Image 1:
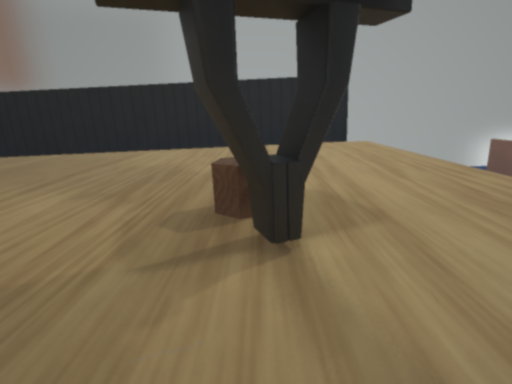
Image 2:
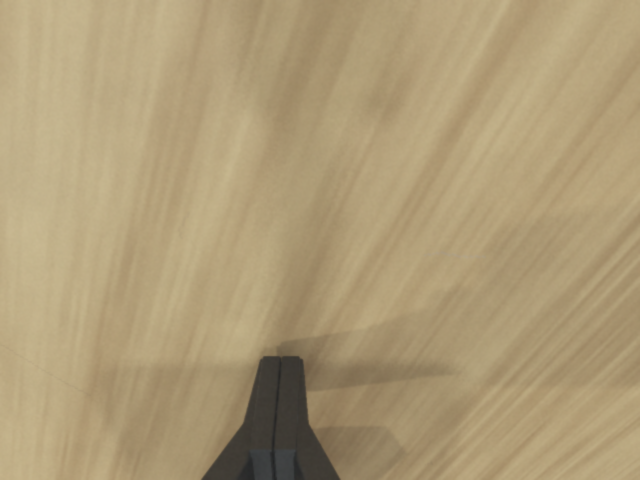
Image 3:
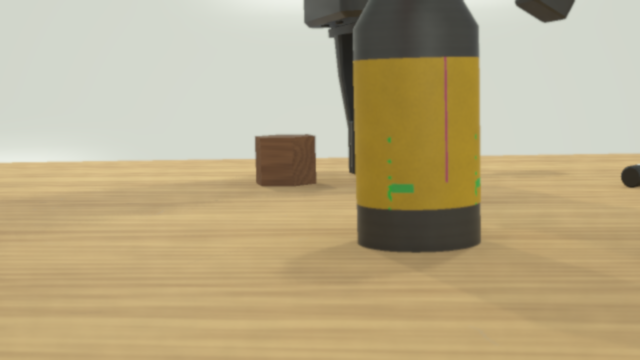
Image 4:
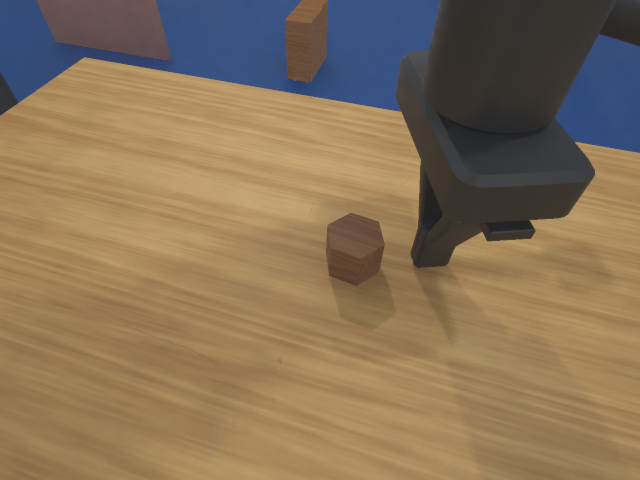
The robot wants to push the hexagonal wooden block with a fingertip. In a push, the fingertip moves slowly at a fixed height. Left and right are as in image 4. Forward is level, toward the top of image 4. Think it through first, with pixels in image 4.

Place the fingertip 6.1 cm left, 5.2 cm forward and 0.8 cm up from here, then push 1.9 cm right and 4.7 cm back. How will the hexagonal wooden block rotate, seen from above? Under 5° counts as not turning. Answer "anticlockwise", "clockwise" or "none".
Center of mass: (353, 249)
Path: (336, 195) to (366, 245)
Looking along the push, its line passes 1.0 cm left of the center of mass.
Pushing on the left turns it clockwise.
Answer: clockwise
